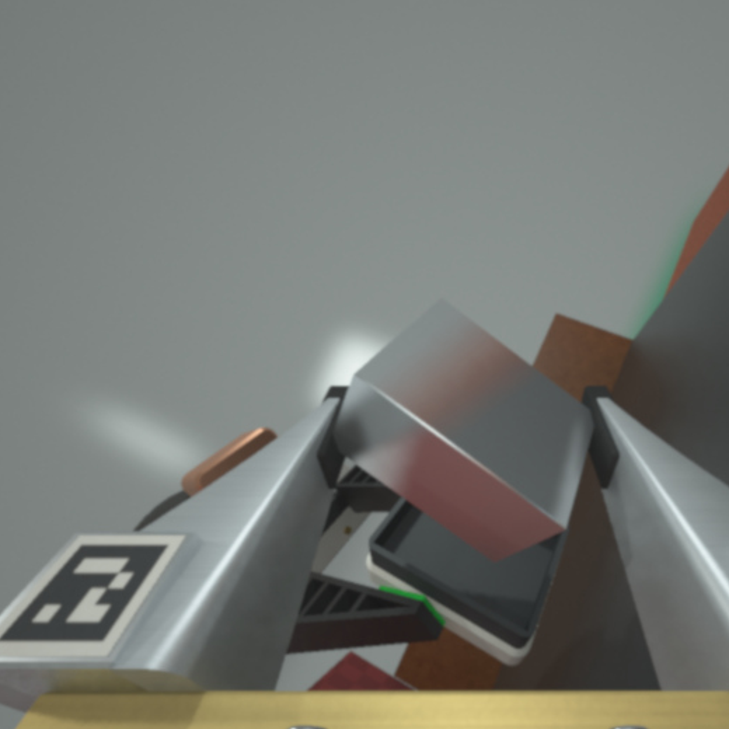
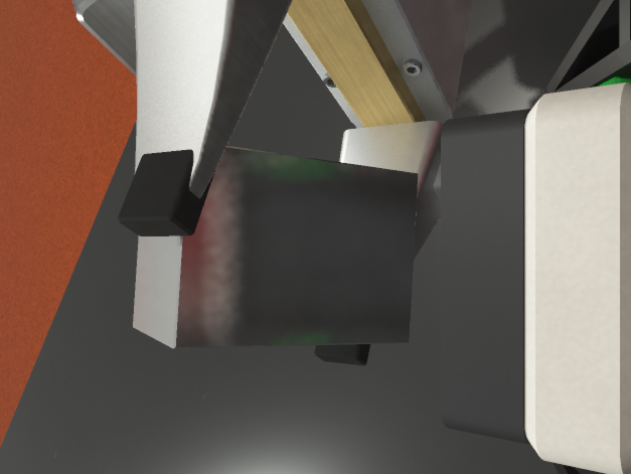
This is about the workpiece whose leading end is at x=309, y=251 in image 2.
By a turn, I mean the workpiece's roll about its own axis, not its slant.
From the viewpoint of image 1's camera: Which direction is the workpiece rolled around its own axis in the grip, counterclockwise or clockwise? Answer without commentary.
clockwise

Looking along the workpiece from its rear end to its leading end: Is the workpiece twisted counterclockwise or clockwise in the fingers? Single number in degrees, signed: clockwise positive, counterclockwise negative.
27

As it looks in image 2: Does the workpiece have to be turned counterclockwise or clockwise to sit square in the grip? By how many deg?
clockwise, 27 degrees
